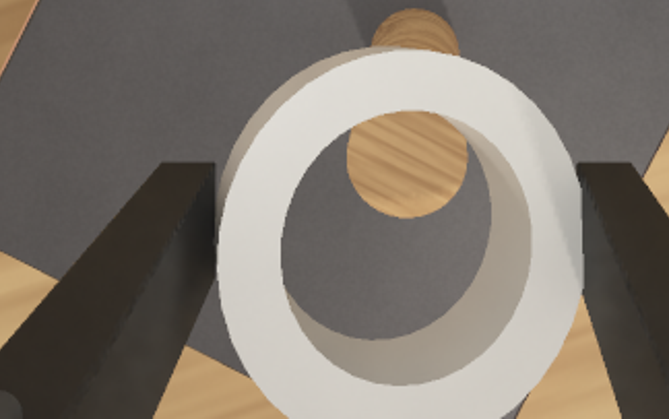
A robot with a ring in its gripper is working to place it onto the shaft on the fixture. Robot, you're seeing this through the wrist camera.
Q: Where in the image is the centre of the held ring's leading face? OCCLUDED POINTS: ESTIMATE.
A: (382, 216)
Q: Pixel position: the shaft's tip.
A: (406, 158)
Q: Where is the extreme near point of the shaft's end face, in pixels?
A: (412, 98)
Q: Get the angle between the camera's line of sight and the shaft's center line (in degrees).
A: 21.4°
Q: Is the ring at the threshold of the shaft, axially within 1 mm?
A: no
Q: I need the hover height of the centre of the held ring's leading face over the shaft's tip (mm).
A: 13.6 mm
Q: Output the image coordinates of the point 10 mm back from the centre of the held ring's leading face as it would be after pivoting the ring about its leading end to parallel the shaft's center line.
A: (377, 260)
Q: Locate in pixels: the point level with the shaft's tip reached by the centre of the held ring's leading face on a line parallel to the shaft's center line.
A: (388, 169)
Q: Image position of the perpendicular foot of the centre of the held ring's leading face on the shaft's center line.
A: (403, 204)
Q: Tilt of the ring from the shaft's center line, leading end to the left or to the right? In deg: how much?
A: left, 12.1°
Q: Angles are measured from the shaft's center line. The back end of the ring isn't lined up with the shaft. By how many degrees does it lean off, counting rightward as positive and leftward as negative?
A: +12.1°
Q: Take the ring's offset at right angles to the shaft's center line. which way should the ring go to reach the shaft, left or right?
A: right
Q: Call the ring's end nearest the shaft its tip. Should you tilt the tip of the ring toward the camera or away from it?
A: toward
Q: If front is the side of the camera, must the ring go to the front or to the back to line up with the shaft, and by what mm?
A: To the front, 1.6 mm.
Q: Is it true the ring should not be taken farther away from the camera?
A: Yes
